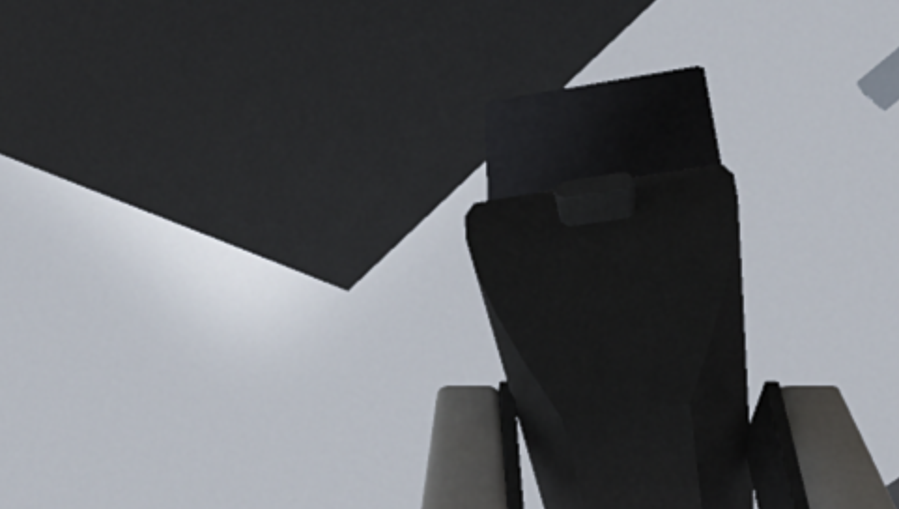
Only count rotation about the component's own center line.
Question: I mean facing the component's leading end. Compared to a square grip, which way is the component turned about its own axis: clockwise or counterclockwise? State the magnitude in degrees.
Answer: clockwise, 14°

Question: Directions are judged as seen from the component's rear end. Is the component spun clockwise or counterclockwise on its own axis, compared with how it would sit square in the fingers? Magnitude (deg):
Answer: counterclockwise, 14°

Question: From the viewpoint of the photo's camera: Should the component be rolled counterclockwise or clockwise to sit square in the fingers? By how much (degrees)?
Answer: clockwise, 14°
